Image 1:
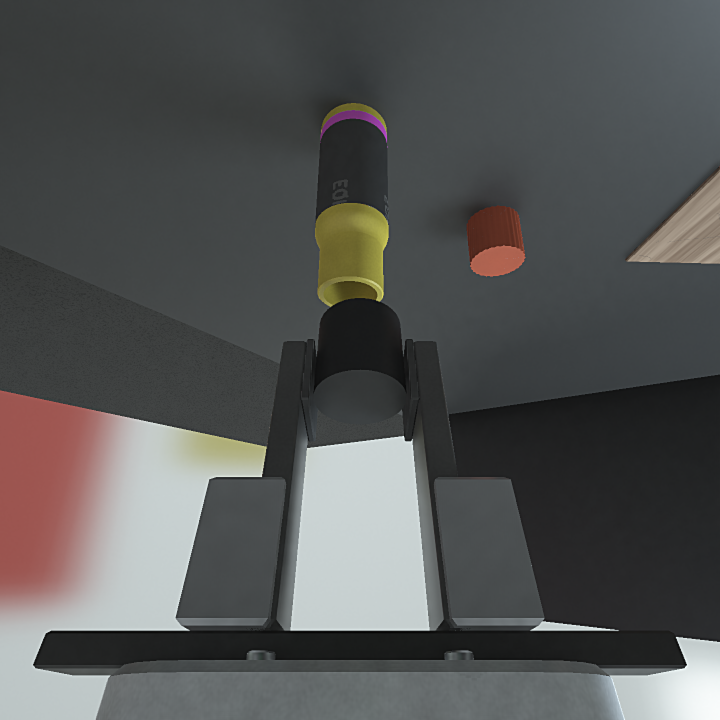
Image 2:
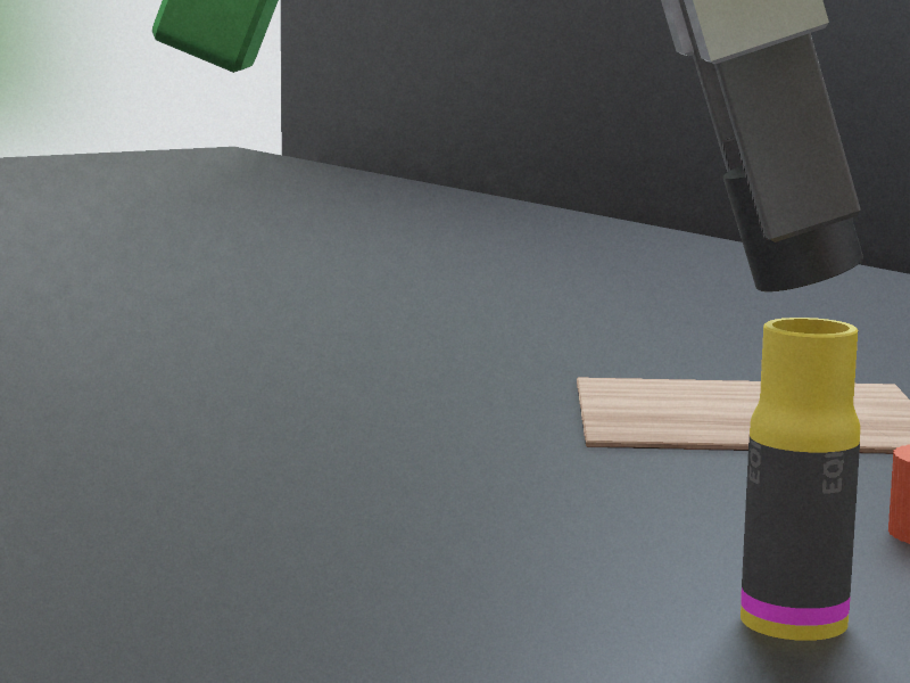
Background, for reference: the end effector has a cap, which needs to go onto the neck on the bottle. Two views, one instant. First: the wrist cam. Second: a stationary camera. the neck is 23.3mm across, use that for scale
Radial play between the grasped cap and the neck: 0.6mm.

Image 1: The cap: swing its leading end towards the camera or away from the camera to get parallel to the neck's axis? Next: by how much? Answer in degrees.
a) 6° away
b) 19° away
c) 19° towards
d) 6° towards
c
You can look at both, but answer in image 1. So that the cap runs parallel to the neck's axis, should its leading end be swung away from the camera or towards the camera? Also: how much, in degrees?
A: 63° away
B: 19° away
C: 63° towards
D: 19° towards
D
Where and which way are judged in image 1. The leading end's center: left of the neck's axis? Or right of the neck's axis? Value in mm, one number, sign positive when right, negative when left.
3.5
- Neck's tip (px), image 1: x=350, y=295
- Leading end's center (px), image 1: x=360, y=328
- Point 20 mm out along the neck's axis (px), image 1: x=349, y=347
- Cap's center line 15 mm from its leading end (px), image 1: x=360, y=361
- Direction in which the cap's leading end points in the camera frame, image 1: [0.00, -0.76, 0.65]
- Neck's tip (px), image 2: x=810, y=326
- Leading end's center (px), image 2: x=809, y=273
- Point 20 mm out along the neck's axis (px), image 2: x=815, y=247
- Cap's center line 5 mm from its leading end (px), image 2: x=803, y=254
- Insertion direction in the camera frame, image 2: [-0.01, 0.98, 0.21]
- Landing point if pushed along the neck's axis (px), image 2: x=806, y=323
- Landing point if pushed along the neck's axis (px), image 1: x=360, y=295
